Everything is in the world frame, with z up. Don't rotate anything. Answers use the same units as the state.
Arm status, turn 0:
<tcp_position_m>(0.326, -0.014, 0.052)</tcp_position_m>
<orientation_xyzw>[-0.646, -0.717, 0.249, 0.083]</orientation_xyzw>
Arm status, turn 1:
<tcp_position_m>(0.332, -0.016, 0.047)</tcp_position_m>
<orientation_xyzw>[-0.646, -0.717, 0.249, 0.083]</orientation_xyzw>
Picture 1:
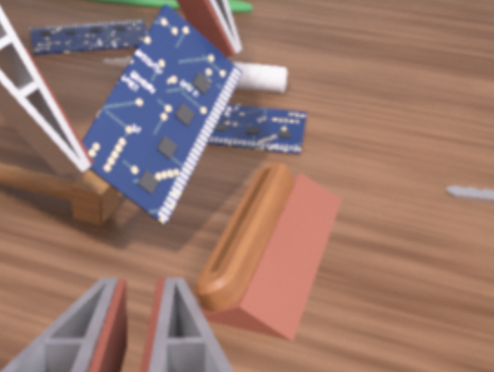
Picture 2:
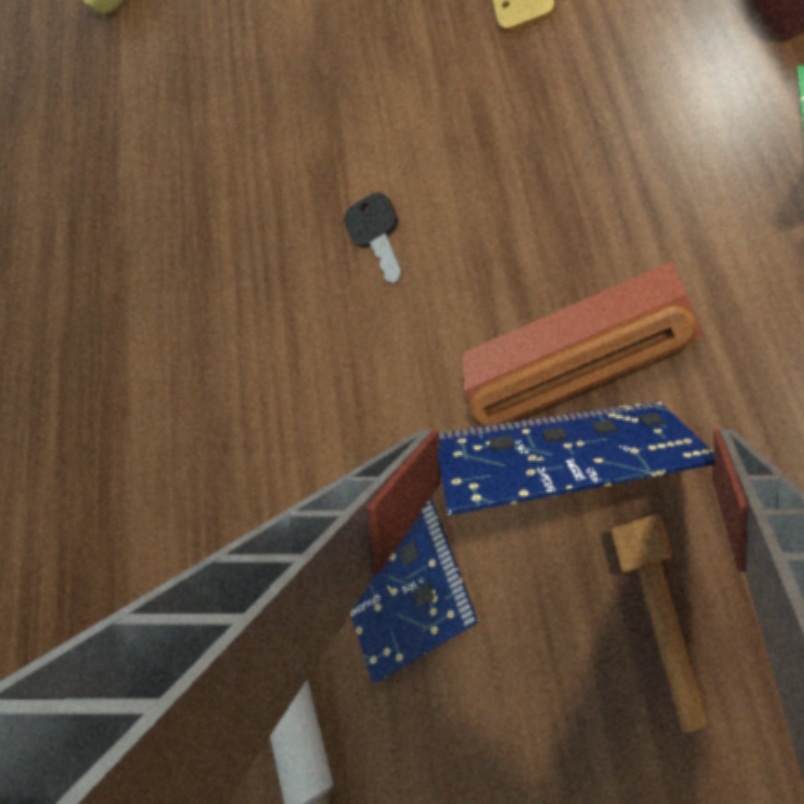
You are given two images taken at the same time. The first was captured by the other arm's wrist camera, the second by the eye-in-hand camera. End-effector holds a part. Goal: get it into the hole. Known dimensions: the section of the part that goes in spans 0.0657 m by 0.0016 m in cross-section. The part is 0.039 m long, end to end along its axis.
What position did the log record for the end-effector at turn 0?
(0.326, -0.014, 0.052)
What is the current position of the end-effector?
(0.332, -0.016, 0.047)
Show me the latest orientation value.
[-0.646, -0.717, 0.249, 0.083]
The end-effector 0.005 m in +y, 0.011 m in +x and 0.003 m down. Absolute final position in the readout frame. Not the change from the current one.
(0.343, -0.011, 0.044)
